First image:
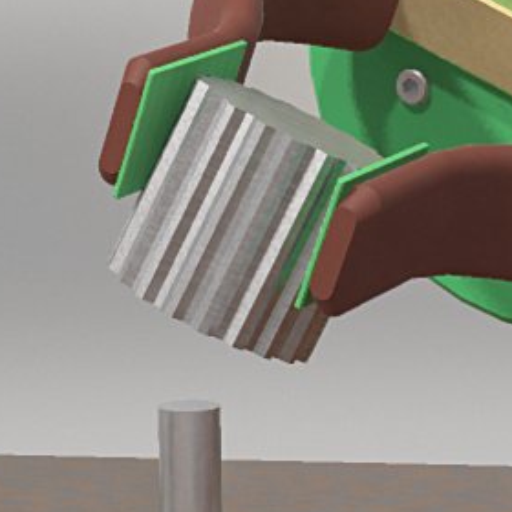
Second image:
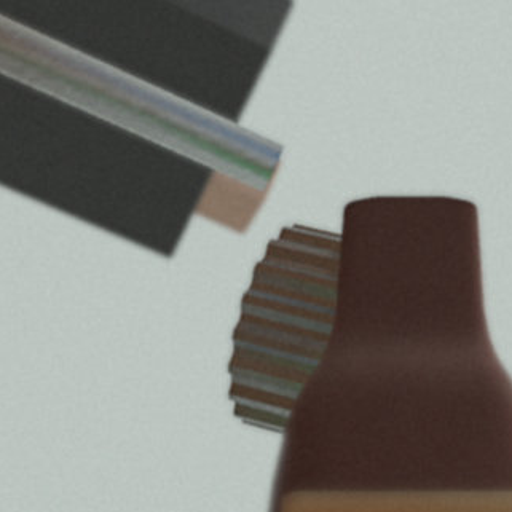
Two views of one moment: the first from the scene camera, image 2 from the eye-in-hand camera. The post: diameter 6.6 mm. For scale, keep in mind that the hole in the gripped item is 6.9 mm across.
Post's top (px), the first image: (189, 405)
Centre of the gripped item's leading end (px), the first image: (208, 309)
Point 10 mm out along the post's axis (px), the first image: (187, 311)
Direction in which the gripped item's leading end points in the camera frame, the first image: [-0.43, 0.88, 0.20]
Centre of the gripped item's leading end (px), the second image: (272, 322)
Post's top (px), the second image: (273, 168)
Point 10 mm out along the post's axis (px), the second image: (343, 200)
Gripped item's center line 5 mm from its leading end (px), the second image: (309, 332)
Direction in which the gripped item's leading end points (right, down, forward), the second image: [-0.95, -0.20, 0.24]
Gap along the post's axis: 7.3 mm
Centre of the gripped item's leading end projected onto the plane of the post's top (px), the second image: (217, 299)
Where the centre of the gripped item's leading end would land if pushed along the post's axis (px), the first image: (210, 373)
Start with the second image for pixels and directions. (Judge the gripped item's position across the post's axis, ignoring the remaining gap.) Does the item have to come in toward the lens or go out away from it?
out
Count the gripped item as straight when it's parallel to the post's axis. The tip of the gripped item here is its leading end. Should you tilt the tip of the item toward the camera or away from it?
toward
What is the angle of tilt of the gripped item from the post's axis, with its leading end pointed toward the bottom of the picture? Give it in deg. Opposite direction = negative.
10
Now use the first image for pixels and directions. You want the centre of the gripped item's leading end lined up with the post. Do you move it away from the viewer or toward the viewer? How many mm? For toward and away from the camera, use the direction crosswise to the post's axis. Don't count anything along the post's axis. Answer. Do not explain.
Toward, 18.8 mm
